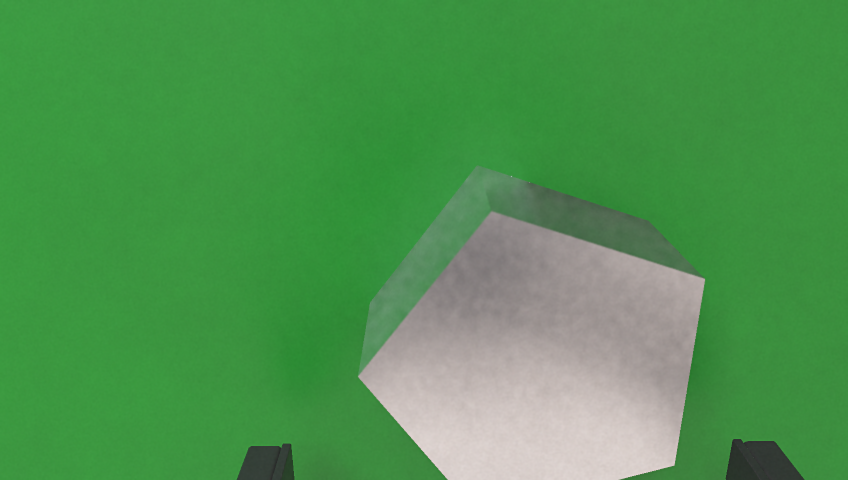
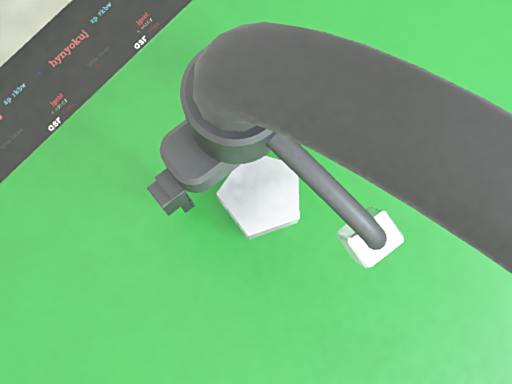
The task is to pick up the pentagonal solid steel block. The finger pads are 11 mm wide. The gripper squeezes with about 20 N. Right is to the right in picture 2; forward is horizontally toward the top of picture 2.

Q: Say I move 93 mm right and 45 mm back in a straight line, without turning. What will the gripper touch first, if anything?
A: The pentagonal solid steel block
